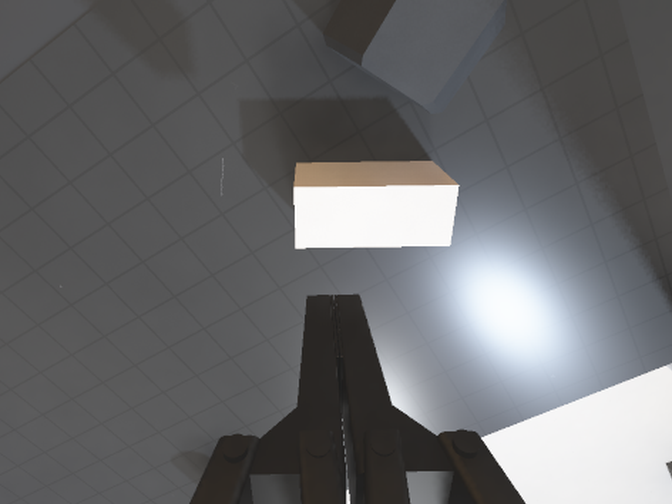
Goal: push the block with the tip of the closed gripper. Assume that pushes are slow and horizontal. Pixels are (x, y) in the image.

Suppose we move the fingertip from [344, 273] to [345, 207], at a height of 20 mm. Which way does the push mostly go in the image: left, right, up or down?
up

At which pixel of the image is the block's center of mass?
[368, 201]

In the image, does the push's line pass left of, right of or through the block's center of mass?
Left of it

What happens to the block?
It slides, and turns clockwise by about 20° (seen from above).
